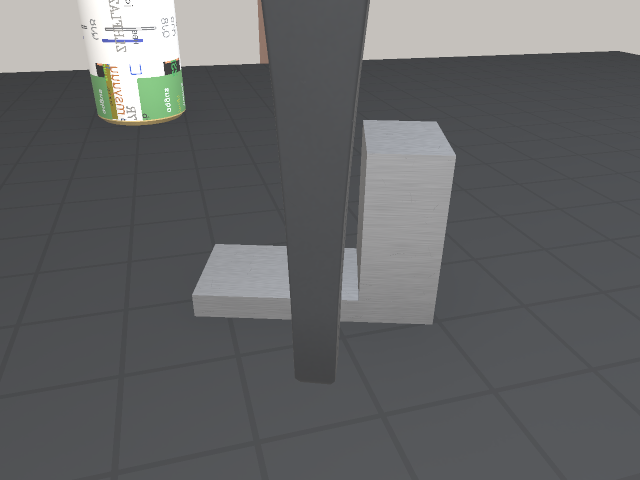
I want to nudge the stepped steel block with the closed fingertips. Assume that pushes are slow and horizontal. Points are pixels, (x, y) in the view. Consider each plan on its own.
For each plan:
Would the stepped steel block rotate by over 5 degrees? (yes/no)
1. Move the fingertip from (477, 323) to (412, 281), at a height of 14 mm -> yes
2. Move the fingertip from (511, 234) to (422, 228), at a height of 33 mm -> no
